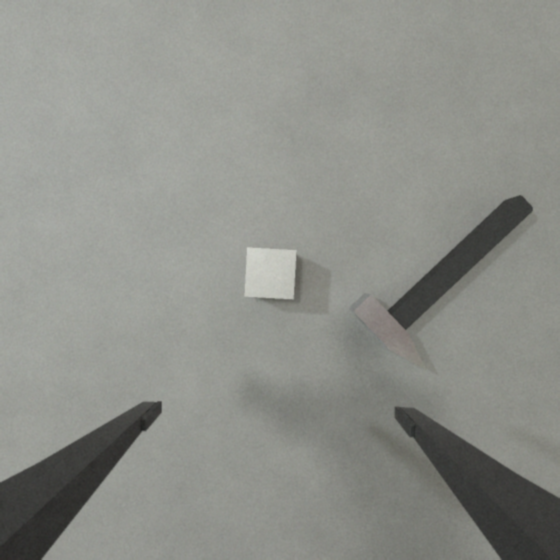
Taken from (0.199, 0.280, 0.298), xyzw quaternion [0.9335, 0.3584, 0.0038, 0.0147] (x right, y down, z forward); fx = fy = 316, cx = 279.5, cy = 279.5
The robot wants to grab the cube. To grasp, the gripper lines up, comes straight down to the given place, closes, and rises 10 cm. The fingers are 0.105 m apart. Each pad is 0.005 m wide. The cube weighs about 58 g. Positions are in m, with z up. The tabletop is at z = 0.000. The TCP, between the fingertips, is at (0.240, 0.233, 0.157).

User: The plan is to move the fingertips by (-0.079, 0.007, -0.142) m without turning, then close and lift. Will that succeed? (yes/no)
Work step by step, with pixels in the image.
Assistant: Open fingertips: (160, 274) and (277, 277)
Their height above the table: 0.015 m
Way in: a finger hits the cube at (279, 280).
Answer: no

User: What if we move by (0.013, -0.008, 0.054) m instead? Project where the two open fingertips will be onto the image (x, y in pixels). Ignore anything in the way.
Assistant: (107, 536) and (476, 544)

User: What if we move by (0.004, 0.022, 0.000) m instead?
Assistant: (202, 376) and (434, 381)

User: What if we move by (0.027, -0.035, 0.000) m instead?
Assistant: (156, 501) and (385, 506)

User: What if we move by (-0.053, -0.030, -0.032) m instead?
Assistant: (77, 358) and (266, 362)
